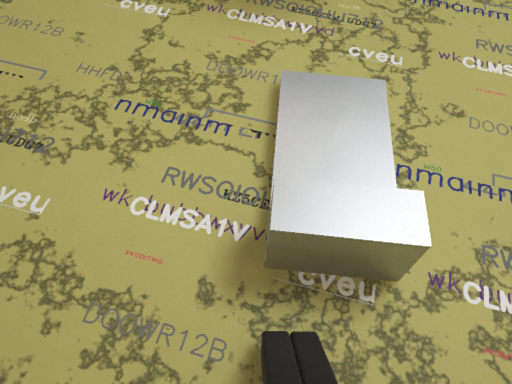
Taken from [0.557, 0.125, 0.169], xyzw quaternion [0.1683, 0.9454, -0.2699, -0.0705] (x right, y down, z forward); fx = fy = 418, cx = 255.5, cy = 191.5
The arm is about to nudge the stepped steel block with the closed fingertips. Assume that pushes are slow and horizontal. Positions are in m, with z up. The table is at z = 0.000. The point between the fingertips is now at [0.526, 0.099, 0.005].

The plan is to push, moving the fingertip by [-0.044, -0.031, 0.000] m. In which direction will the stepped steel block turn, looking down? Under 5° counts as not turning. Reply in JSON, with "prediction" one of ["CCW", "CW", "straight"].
{"prediction": "CCW"}

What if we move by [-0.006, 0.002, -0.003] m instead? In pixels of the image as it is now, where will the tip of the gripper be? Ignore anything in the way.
[305, 347]
